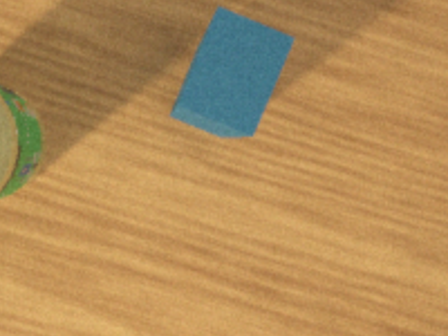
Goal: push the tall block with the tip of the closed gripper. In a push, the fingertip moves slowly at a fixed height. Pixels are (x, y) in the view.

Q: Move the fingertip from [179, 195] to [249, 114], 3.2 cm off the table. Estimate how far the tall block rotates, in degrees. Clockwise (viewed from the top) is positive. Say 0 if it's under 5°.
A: -31
